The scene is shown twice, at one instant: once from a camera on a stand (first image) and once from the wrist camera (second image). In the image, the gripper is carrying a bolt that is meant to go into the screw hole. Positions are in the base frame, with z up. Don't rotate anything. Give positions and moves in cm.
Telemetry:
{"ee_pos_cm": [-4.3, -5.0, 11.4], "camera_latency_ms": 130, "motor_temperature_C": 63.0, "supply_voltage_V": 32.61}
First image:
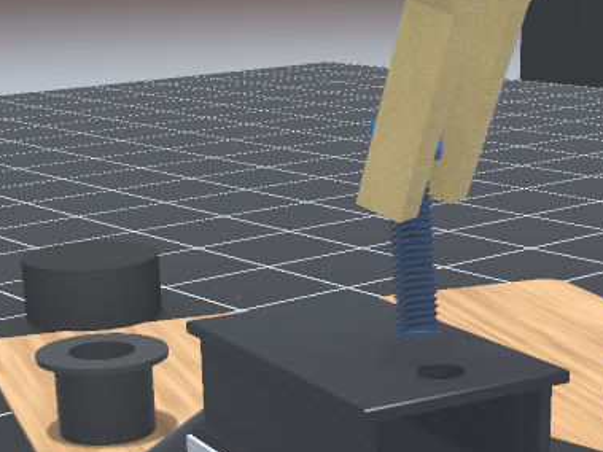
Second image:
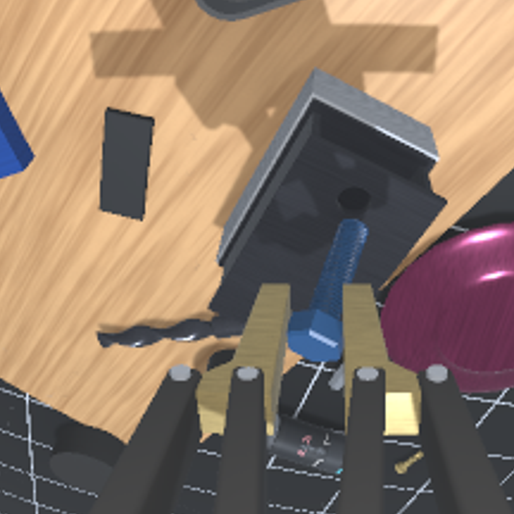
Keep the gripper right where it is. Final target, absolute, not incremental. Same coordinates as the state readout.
[-4.3, -5.0, 11.4]

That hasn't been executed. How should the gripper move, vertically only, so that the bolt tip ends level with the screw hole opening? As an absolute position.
[-4.3, -5.0, 10.7]
